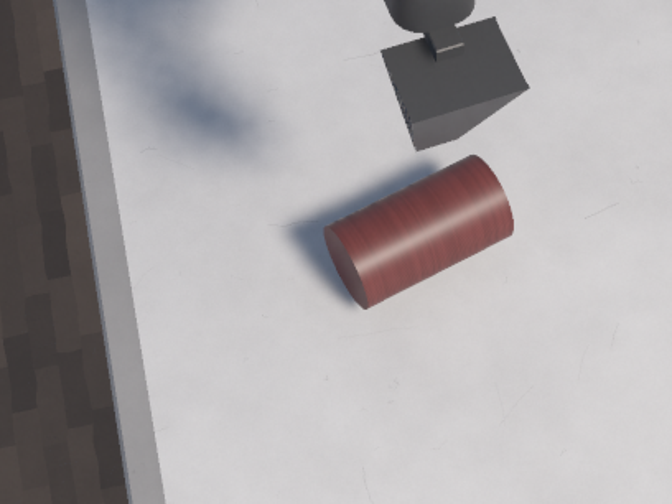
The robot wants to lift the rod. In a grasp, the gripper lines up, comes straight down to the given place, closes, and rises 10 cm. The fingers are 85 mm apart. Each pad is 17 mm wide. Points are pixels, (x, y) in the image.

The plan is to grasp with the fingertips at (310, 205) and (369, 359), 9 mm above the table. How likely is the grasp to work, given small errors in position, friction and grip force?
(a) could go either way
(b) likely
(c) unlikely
b
